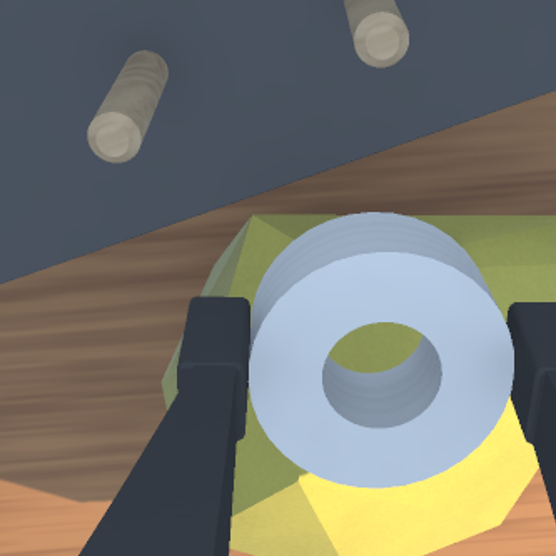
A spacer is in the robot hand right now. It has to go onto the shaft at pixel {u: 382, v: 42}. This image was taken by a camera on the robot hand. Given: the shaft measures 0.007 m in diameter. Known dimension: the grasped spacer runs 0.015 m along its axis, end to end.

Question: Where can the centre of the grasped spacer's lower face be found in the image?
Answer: [370, 325]

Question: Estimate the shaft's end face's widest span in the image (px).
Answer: 34 px

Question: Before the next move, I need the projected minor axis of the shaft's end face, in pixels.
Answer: 33 px

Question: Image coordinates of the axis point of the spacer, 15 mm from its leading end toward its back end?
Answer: [382, 375]

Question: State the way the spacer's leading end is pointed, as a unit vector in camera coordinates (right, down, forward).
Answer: [-0.05, -0.40, 0.92]

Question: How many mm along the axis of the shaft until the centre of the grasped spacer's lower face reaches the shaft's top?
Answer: Hard to tell when looking along the axis: probably 0 to 8 mm. A side view would help.

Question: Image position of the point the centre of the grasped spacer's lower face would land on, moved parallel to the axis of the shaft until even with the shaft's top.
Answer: [369, 315]

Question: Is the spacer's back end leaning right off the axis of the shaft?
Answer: yes

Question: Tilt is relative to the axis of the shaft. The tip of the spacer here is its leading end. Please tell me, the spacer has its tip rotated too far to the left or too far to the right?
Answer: Too far to the left.

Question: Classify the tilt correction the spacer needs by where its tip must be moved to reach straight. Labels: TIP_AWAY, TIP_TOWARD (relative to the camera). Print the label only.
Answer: TIP_TOWARD

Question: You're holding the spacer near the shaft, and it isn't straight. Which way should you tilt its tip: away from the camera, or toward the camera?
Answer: toward

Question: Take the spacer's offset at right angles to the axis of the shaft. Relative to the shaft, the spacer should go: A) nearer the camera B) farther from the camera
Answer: A

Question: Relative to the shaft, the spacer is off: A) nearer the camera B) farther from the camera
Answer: B
